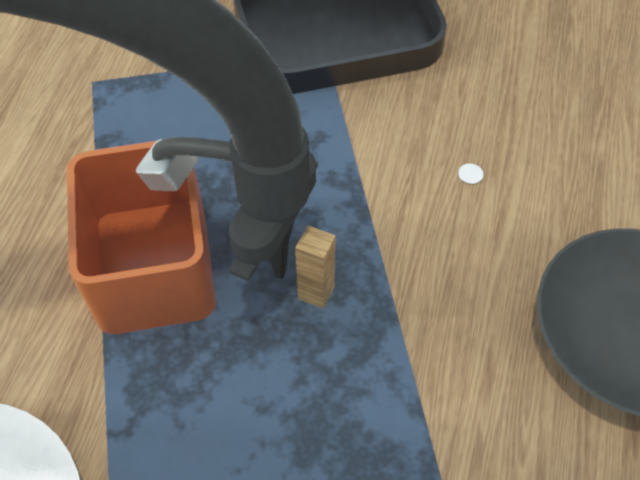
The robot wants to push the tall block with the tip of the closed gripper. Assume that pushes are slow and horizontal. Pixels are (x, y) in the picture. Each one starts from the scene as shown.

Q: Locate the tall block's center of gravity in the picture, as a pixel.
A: (315, 268)

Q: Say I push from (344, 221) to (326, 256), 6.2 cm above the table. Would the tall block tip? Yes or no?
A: Yes

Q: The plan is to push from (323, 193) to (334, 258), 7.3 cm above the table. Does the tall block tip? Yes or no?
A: Yes
